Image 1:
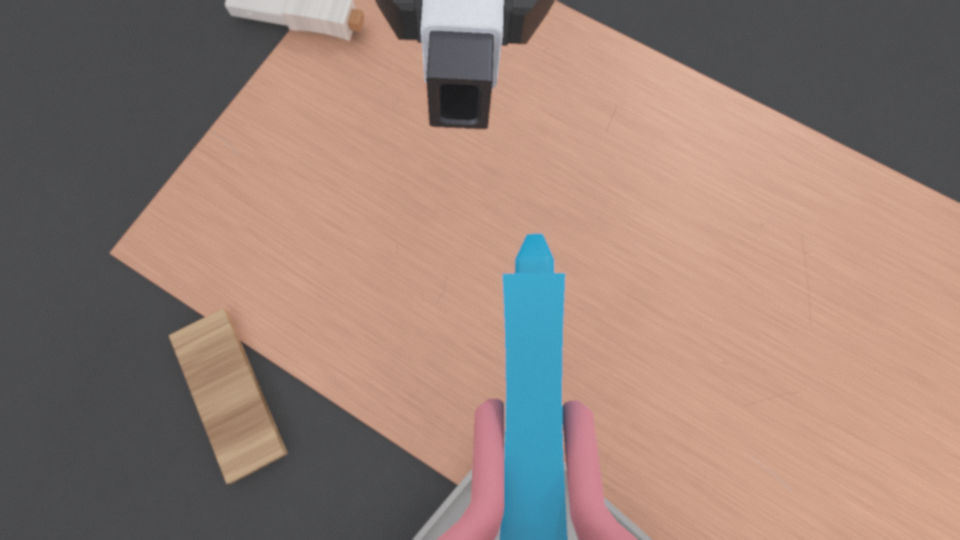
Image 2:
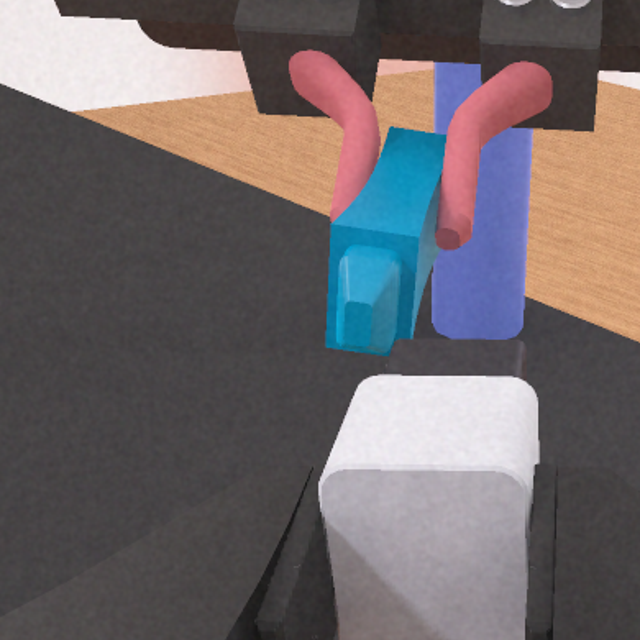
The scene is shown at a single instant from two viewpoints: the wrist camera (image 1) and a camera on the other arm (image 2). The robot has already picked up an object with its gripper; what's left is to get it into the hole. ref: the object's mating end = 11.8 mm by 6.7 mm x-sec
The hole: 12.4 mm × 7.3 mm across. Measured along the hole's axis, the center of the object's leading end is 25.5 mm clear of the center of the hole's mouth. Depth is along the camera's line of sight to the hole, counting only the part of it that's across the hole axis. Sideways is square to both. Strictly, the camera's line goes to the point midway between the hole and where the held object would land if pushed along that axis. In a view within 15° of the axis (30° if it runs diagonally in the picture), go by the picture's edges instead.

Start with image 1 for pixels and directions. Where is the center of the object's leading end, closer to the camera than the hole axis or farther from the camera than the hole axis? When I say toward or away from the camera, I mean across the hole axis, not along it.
Farther
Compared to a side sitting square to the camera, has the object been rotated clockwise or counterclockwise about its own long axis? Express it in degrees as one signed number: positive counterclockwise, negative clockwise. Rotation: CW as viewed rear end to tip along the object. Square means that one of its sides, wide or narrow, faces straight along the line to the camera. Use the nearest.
1.9
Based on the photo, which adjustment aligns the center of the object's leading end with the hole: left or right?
Left
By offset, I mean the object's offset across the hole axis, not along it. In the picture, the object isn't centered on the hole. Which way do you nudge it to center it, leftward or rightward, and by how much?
Leftward, 15 mm
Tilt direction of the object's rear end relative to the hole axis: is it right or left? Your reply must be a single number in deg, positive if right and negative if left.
0.3
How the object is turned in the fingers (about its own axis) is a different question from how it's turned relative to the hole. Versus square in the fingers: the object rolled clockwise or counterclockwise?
Counterclockwise
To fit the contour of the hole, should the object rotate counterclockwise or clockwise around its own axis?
Clockwise
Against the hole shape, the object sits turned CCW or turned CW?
CCW
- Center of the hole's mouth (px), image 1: (459, 105)
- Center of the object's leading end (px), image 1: (535, 239)
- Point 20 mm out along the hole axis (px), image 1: (454, 203)
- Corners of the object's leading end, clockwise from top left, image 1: (526, 233), (543, 233), (544, 244), (527, 244)
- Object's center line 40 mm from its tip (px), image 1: (535, 473)
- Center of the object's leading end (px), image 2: (357, 324)
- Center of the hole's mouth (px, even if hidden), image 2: (463, 423)
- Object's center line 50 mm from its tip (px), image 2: (417, 188)
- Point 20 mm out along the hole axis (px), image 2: (483, 332)
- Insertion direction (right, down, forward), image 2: [-0.04, 0.53, -0.85]
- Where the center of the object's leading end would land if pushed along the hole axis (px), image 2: (306, 437)
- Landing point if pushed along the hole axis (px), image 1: (535, 113)
